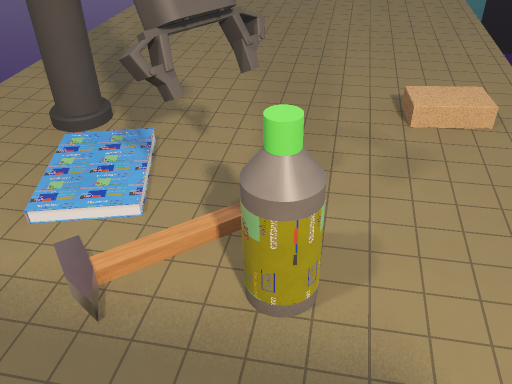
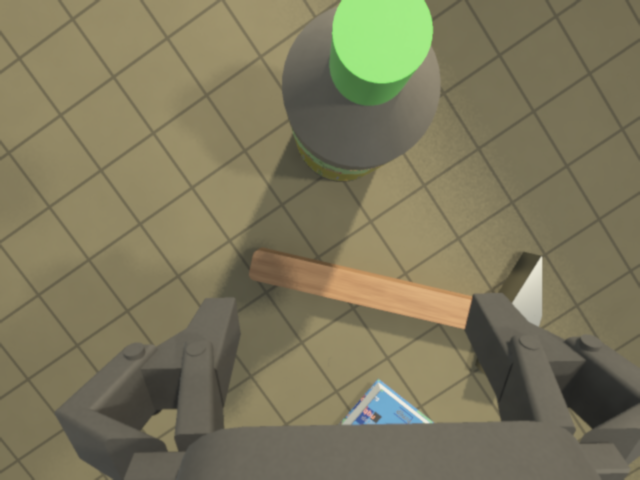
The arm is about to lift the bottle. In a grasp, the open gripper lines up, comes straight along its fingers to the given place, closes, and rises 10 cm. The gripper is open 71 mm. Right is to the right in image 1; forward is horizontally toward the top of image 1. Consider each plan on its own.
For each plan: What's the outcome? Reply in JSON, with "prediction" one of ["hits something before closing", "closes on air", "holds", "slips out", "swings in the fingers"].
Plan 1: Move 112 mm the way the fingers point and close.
{"prediction": "slips out"}
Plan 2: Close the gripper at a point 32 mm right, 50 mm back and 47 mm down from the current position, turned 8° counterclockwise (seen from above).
{"prediction": "slips out"}
